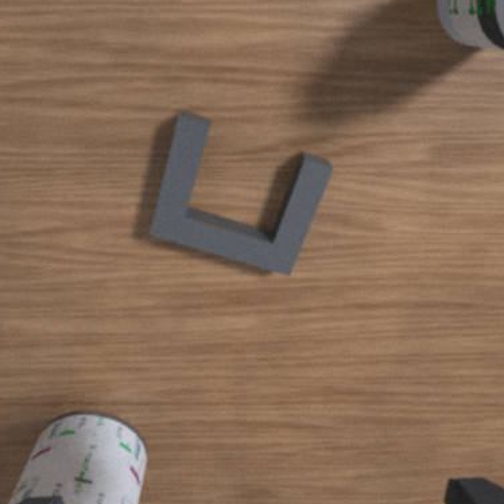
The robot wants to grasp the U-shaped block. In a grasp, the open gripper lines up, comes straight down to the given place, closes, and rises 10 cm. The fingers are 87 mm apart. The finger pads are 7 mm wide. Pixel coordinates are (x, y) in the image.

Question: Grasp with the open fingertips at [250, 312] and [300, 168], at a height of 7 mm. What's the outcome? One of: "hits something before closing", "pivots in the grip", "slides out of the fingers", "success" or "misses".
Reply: hits something before closing
